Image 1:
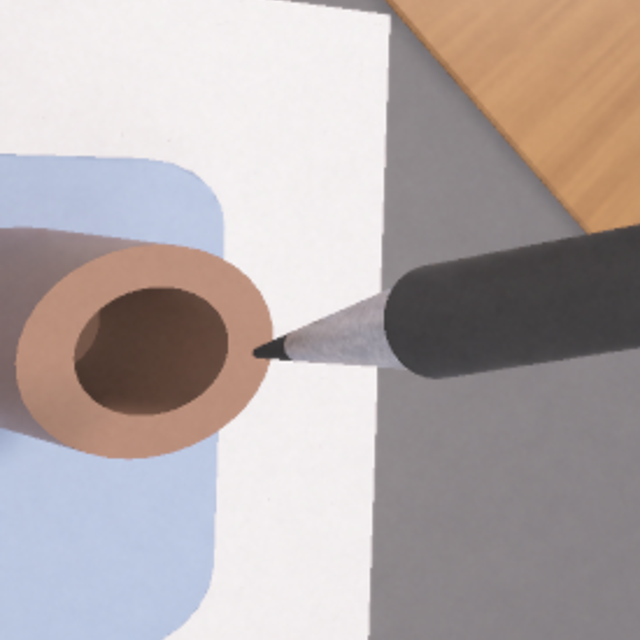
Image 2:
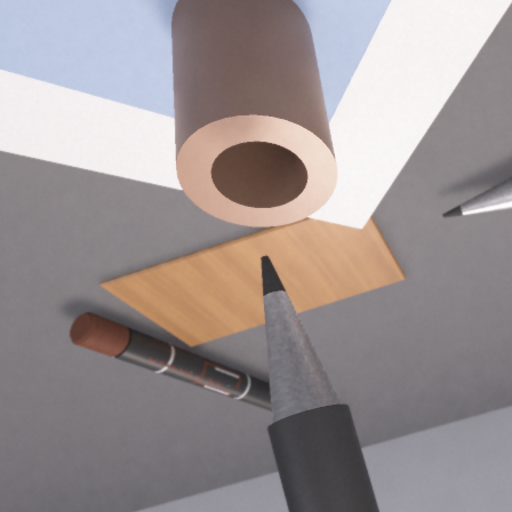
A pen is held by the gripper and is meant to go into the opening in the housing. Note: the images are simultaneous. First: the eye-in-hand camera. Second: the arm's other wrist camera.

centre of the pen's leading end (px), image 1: (257,352)
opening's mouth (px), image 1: (154,351)
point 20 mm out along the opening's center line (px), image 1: (260,373)
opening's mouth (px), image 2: (260,176)
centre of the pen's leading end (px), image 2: (264,257)
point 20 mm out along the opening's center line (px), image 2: (273,289)
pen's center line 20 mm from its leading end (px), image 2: (301,389)
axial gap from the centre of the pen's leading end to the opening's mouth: 11.8 mm
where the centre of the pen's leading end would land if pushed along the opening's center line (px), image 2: (257,195)
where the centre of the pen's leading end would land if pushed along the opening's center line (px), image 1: (197,341)
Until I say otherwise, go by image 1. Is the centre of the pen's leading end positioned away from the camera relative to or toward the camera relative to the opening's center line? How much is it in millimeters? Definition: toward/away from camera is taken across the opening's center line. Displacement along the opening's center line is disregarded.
3.3 mm away
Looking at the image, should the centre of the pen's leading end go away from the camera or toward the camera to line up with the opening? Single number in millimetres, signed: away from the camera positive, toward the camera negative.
-3.3
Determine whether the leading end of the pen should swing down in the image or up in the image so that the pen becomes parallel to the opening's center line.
up
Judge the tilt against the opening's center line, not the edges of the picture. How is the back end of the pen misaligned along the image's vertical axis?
Tilted up
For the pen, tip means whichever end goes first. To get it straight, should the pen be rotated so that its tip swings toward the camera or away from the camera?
Away from the camera
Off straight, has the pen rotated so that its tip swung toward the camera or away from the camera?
Toward the camera
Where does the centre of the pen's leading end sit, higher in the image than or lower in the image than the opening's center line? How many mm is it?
1.8 mm higher
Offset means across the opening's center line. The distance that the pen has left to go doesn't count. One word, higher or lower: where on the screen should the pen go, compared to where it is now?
lower
